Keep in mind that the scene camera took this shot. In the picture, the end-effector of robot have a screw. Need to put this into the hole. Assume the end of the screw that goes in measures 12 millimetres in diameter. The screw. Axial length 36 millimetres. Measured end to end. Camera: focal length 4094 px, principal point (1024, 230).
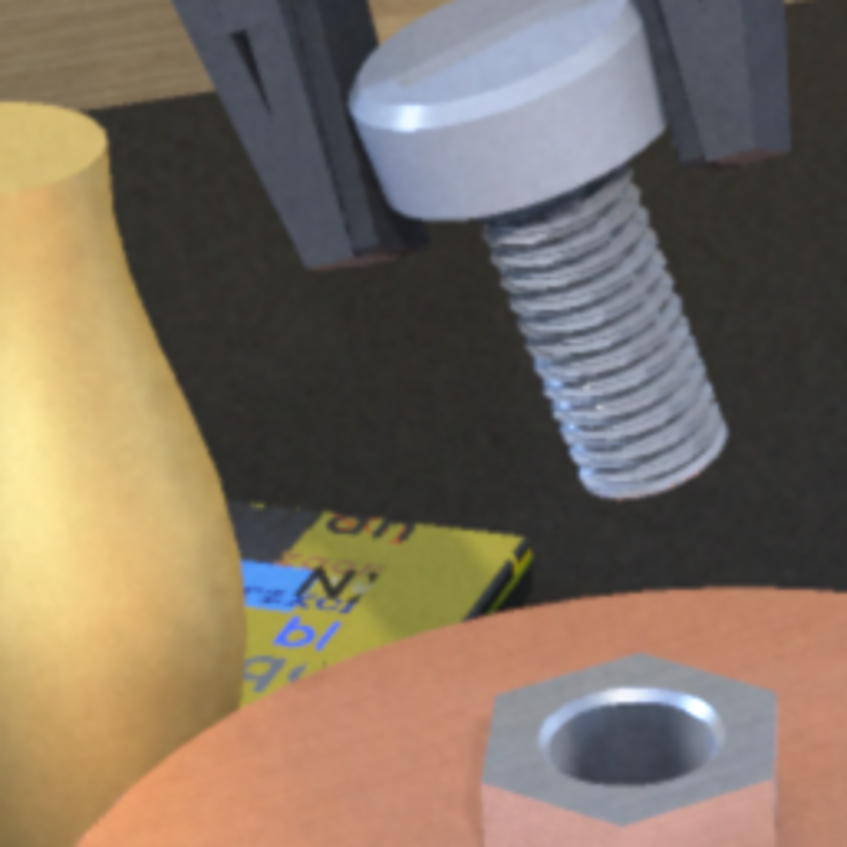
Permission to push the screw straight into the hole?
Not yet. Swing the screw's top 17 degrees right, pivoting on its tip. Move the screw 2.7 mm left and 1.4 mm farther from the camera. Then push it straight in.
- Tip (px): (655, 458)
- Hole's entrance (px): (631, 736)
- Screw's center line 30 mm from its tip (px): (522, 113)
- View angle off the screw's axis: 63 degrees
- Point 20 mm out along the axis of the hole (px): (622, 512)
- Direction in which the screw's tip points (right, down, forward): [0.28, 0.86, 0.43]
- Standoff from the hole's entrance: 25.3 mm
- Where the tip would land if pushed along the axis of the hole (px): (666, 743)
